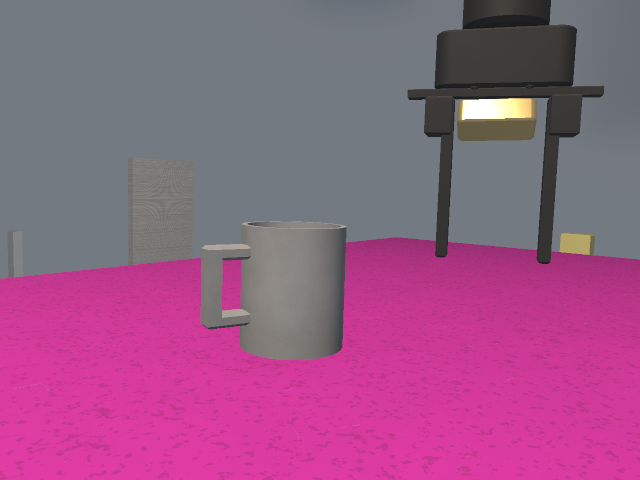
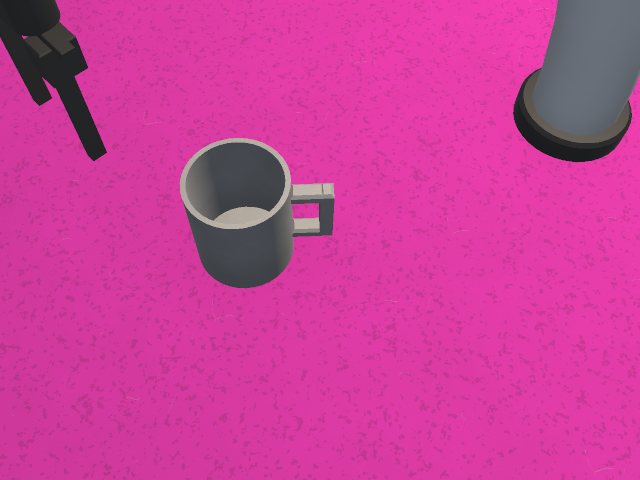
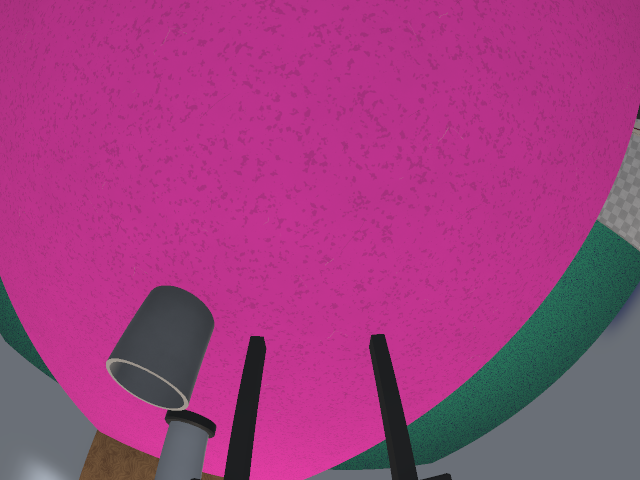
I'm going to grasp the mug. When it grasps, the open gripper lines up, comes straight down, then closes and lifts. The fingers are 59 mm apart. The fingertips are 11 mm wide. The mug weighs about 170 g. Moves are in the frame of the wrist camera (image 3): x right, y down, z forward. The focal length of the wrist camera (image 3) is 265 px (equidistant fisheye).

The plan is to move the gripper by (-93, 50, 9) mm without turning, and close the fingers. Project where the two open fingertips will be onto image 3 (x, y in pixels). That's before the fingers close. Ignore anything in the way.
(153, 383) and (224, 395)

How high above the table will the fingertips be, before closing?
74 mm

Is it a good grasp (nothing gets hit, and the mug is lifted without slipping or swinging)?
Yes.

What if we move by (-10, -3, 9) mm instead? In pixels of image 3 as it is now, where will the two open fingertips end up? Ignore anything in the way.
(252, 330) and (350, 330)

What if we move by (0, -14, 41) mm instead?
(276, 301) and (359, 300)
